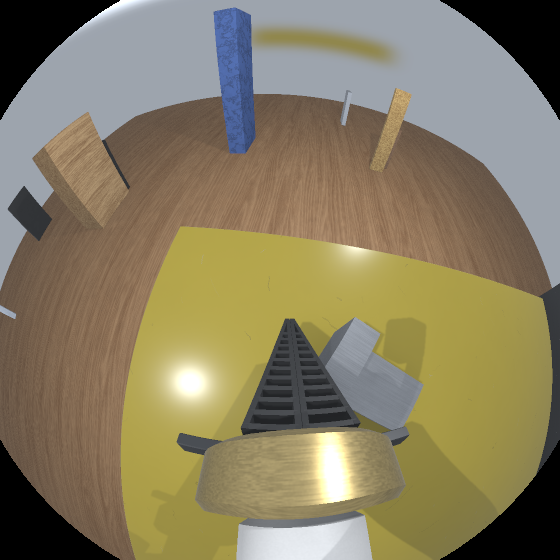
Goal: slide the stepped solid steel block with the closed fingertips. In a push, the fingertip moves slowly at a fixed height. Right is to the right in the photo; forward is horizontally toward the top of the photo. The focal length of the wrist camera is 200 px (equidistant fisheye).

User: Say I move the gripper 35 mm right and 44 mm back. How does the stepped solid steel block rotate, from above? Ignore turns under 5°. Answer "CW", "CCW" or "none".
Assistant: CCW

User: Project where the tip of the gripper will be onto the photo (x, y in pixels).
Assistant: [335, 382]
